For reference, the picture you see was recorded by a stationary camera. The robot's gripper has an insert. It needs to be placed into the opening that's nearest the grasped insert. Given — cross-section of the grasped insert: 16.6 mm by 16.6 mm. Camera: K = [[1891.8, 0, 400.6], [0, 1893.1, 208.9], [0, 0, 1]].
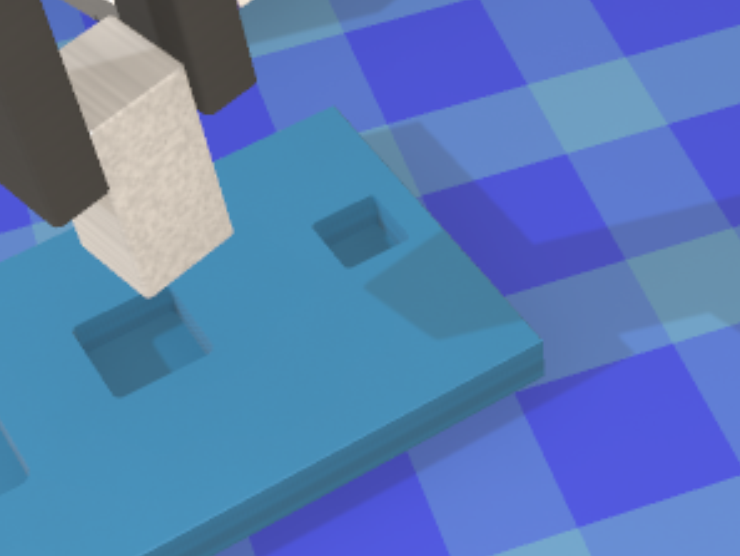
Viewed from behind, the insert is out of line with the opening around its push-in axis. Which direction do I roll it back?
Clockwise
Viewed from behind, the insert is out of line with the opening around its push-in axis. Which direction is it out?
Counterclockwise
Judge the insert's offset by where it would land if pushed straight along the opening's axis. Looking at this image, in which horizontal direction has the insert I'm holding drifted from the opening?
To the right.
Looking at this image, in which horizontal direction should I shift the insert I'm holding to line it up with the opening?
To the left.
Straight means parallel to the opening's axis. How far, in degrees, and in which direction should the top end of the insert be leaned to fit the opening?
3° to the right
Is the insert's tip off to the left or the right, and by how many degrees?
The right, 3°
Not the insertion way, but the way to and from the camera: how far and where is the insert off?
3.5 mm too close to the camera
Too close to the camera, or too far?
Too close.
